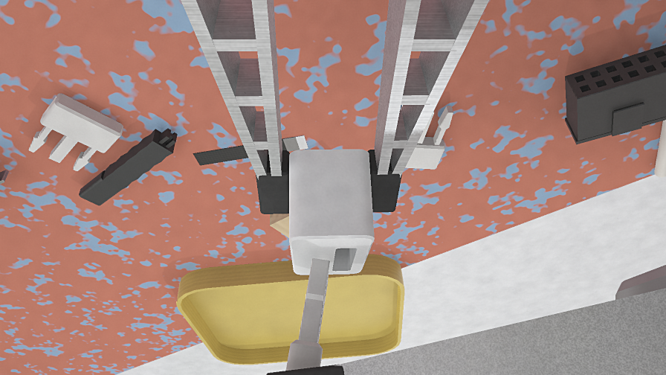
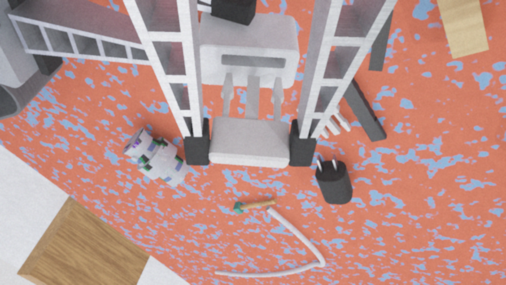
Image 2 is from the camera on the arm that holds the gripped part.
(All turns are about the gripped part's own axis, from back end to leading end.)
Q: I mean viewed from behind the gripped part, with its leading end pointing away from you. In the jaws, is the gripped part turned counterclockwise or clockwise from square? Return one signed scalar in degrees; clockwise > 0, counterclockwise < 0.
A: 2

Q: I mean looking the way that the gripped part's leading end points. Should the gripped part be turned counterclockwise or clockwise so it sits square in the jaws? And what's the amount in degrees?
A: Counterclockwise, 2 degrees

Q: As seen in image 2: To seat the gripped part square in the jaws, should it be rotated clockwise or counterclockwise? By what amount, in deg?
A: Counterclockwise, 2 degrees

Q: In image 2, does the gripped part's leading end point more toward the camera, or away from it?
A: Away

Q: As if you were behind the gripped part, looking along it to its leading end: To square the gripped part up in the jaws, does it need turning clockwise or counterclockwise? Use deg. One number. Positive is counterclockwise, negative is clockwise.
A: 2
